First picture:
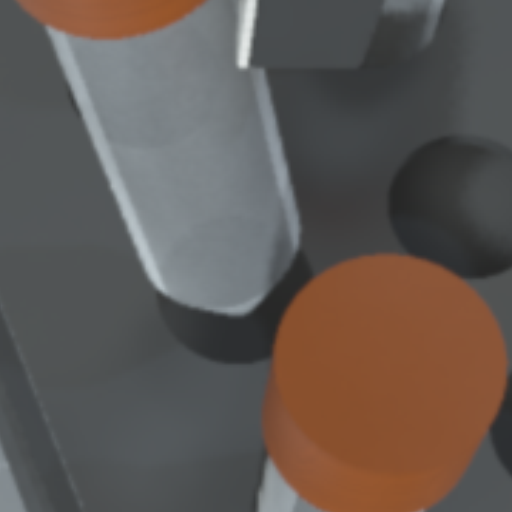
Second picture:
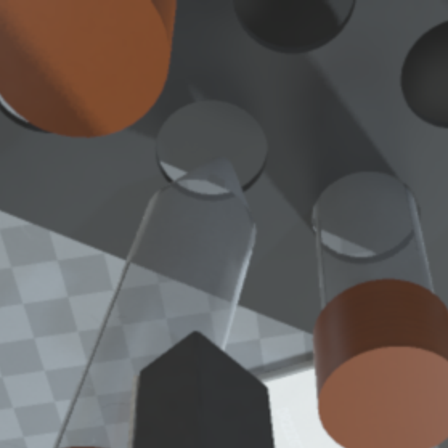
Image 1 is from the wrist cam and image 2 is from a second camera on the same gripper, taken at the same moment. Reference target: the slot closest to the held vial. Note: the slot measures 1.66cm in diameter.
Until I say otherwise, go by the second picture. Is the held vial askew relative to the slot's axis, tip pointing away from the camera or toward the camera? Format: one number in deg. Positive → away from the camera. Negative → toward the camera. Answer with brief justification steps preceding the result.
Tip at (220, 167)
50 mm back along its center line: (137, 414)
If it were straight, that would be at (212, 389)
The difference has a component of 33.3 px away from the camera
At about 6.51 px/mm, that's 33.3 / 6.51 = 5.1 mm
Its rear end leans asin(5.1 / 50) = 6° that way, so its tip points toward the camera
Answer: -6
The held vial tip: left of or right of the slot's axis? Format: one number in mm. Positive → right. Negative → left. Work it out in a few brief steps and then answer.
Tip at (220, 167), slot at (211, 152)
Gap along the axis ≈ 2.3 mm
Pushed straight in, it lands at (220, 160)
Its miss has a component of 9.3 px right
Scale that way ≈ 6.78 px/mm
Offset = 9.3 / 6.78 = 1.4 mm
Answer: 1.4
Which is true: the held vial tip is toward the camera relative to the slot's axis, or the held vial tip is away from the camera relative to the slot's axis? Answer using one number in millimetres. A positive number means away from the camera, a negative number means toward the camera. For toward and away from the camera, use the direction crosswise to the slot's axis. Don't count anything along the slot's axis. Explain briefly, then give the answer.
The second picture: tip at (220, 167), slot at (211, 152)
The first picture: tip at (238, 297), slot at (235, 289)
Let g be the gap along the axis, d the offset away from the second picture's camera, and s the offset to the right in the second picture
s ≈ 1.4 mm
In the second picture it looks 2.2 mm out along the axis: 0.48 g + 0.88 d - 0.01 s = 2.2
In the first picture it looks -0.7 mm out along the axis: 0.39 g - 0.74 d - 0.55 s = -0.7
Solving: g = 2.4 mm, d = 1.2 mm
Answer: 1.2
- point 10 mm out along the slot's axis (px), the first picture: (242, 250)
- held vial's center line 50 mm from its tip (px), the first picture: (153, 30)
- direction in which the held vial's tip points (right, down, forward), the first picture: [0.20, 0.31, 0.93]
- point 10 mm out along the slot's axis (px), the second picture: (209, 187)
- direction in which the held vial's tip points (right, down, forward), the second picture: [0.20, -0.72, 0.67]
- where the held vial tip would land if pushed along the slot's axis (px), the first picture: (237, 306)
